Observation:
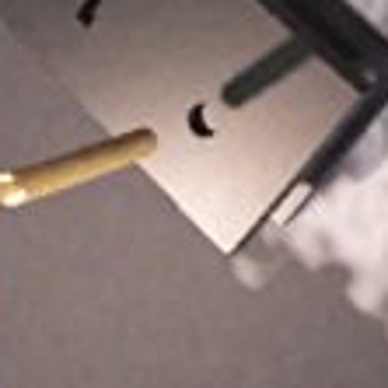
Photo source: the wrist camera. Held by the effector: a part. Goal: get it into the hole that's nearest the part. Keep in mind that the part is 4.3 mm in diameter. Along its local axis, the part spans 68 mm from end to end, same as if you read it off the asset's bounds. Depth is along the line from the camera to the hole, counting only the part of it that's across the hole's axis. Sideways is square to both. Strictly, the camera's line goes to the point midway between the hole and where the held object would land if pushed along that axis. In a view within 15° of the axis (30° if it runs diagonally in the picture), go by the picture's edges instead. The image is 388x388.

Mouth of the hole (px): (203, 120)
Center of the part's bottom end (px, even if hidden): (147, 140)
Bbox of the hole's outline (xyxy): [187, 103, 219, 138]
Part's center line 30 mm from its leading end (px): (11, 188)
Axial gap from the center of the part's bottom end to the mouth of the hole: 11.4 mm
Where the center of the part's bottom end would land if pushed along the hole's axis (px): (188, 125)
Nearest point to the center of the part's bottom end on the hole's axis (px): (161, 136)
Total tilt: 0°
